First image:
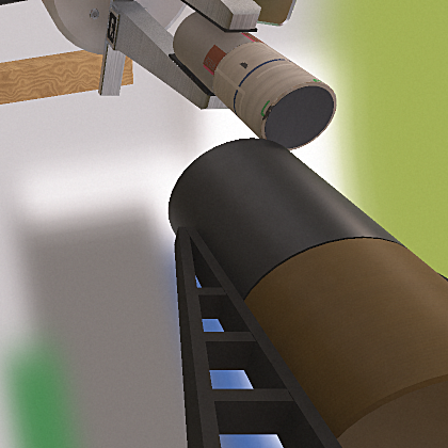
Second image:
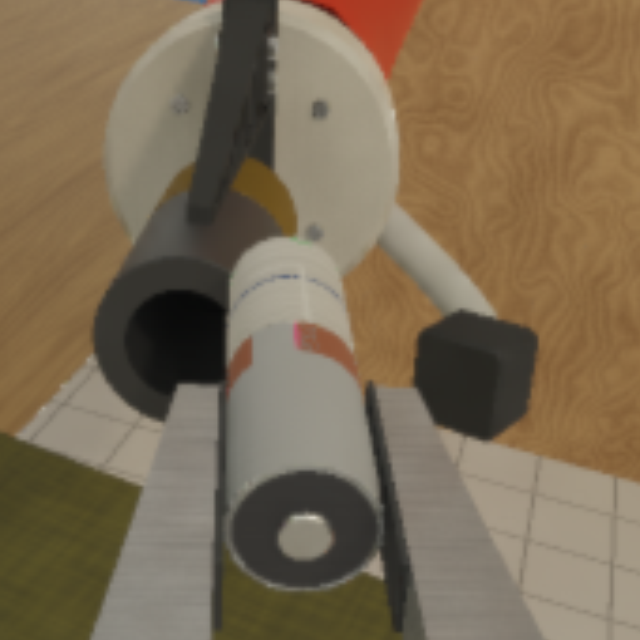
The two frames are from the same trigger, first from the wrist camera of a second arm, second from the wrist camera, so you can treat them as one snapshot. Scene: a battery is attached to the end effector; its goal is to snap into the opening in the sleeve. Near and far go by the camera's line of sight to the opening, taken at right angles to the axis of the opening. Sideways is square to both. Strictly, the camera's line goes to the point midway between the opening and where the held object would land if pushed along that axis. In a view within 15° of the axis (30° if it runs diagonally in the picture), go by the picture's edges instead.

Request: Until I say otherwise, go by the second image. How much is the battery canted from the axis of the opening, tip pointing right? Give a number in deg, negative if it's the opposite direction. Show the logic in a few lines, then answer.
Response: Tip at (285, 288)
50 mm back along its center line: (298, 458)
If it were straight, that would be at (260, 430)
The difference has a component of 45.3 px right
At about 8.09 px/mm, that's 45.3 / 8.09 = 5.6 mm
Its tail end leans asin(5.6 / 50) = 6° that way, so its tip points left
Answer: -6

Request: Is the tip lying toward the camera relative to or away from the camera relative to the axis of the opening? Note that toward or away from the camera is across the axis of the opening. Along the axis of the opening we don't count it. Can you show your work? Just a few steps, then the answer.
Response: The second image: tip at (285, 288), opening at (183, 345)
The first image: tip at (298, 118), opening at (233, 199)
Let g be the gap along the axis, d the offset away from the second image's camera, and s the offset to the right in the second image
s ≈ 14.1 mm
In the second image it looks -14.5 mm out along the axis: 0.42 g + 0.9 d - 0.08 s = -14.5
In the first image it looks 6.9 mm out along the axis: 0.6 g + 0.41 d + 0.69 s = 6.9
Solving: g = 8.0 mm, d = -18.6 mm
Answer: Toward

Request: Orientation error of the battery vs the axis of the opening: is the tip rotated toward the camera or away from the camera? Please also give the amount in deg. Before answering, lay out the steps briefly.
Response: Tip at (285, 288)
50 mm back along its center line: (298, 458)
If it were straight, that would be at (260, 430)
The difference has a component of 17.9 px away from the camera
At about 7.14 px/mm, that's 17.9 / 7.14 = 2.5 mm
Its tail end leans asin(2.5 / 50) = 3° that way, so its tip points toward the camera
Answer: Toward, 3°

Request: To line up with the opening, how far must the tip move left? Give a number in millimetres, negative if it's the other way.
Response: +14.1
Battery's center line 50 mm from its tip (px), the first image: (216, 51)
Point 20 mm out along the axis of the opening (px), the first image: (206, 166)
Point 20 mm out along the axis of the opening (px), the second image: (165, 394)
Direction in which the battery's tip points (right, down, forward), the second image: [0.01, -0.55, 0.84]
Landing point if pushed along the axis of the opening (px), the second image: (288, 272)
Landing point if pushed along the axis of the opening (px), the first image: (315, 130)

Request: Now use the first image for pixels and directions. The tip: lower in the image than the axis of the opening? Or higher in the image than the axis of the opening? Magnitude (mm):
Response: Higher, 23.2 mm

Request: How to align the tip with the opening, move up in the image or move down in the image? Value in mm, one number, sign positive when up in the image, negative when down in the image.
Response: -23.2
